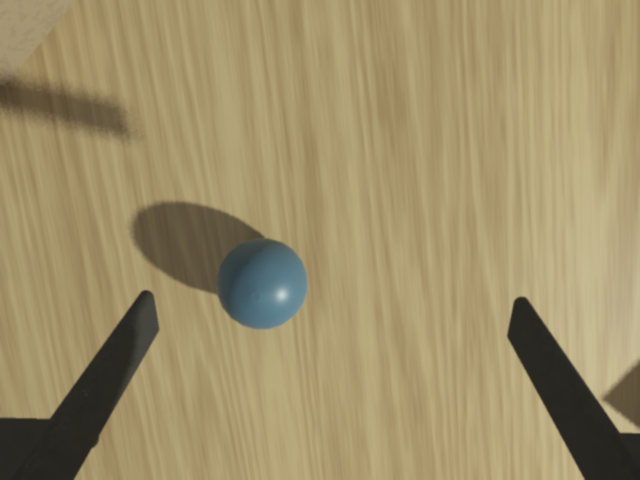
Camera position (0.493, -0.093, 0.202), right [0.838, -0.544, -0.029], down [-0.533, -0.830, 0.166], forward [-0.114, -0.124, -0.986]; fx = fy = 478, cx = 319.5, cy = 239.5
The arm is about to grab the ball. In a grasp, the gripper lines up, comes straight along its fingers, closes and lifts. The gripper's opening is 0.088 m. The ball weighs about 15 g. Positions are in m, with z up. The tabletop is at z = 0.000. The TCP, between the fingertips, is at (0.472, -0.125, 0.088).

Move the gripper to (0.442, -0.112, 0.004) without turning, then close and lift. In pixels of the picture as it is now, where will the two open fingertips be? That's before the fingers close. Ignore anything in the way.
(155, 263) and (361, 266)

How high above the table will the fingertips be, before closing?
0.004 m

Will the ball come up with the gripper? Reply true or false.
true

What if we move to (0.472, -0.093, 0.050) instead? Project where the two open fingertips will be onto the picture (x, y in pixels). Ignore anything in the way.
(141, 194) and (416, 197)

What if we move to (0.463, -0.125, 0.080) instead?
(141, 322) and (469, 328)

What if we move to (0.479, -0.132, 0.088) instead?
(196, 322) and (550, 328)

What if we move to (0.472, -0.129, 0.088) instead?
(167, 326) and (518, 332)
